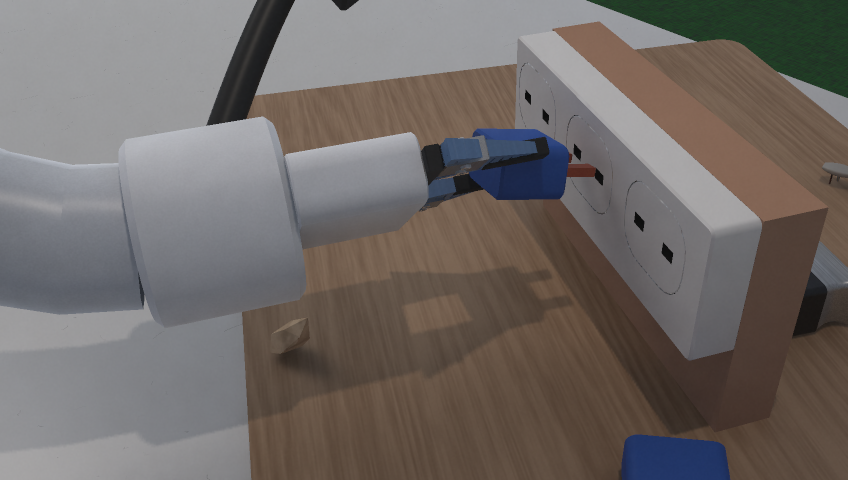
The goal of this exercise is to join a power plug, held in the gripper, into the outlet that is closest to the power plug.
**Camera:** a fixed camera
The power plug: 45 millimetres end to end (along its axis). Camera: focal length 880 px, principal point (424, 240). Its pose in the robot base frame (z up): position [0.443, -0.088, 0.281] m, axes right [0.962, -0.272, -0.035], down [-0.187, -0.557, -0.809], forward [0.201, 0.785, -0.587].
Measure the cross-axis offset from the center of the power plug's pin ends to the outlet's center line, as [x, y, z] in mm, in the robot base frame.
[0.0, 1.4, -2.2]

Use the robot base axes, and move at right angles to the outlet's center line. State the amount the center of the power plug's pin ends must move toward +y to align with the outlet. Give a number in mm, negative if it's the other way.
1.4
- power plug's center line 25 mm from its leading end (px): (527, 163)

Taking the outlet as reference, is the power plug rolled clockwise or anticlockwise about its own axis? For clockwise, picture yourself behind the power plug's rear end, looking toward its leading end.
anticlockwise

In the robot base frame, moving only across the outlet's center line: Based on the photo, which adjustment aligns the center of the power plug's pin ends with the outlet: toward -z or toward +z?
-z
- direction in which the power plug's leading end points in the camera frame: [0.95, -0.03, 0.31]
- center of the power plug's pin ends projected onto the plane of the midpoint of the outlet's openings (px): (589, 161)
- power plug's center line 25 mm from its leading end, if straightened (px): (526, 173)
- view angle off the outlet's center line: 66°
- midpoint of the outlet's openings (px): (587, 164)

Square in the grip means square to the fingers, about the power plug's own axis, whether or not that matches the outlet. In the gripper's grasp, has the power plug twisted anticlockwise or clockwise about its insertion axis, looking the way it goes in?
Clockwise
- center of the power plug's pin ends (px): (580, 163)

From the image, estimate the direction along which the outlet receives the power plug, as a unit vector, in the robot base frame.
[1.00, 0.02, 0.00]

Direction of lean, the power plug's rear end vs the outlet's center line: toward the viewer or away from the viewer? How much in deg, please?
toward, 5°

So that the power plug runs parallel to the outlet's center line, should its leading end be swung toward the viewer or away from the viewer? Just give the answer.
toward

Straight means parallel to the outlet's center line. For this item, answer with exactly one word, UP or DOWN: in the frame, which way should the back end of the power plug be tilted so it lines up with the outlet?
DOWN

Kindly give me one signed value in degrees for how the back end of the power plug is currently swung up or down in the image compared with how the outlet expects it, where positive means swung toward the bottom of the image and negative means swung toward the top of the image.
-10°
